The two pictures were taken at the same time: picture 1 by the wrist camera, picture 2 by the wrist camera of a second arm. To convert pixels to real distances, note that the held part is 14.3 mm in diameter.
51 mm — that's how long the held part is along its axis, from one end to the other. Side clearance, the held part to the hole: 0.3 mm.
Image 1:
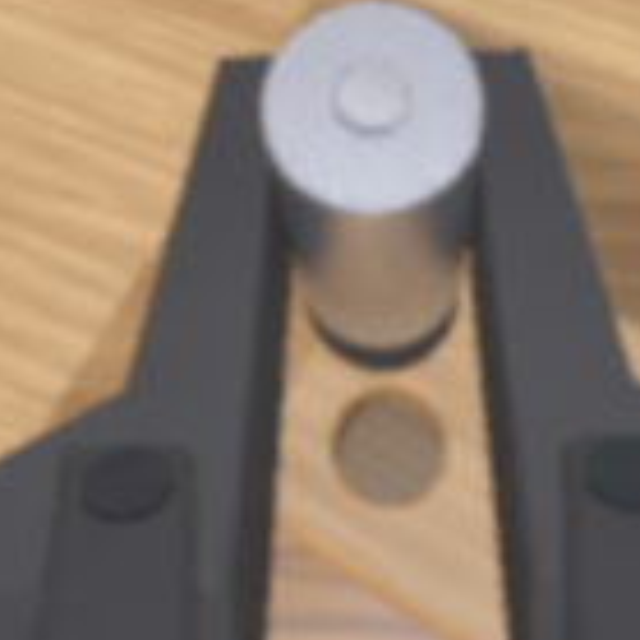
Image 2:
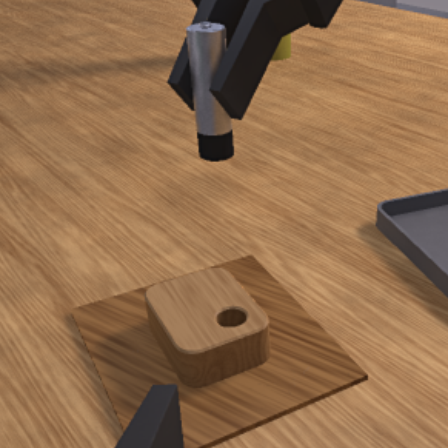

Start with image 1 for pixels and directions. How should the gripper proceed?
It's lined up and straight, so slide it straight in.
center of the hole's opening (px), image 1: (389, 440)
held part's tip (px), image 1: (382, 292)
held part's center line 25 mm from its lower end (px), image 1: (378, 213)
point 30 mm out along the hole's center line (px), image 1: (387, 400)
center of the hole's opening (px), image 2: (231, 316)
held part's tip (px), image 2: (216, 155)
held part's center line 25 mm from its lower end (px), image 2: (211, 94)
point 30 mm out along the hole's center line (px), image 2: (226, 264)
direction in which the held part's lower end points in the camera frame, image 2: [0.00, 0.83, 0.57]
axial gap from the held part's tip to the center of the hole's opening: 84 mm
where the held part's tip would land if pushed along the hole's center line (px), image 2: (231, 316)
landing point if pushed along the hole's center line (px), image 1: (389, 440)
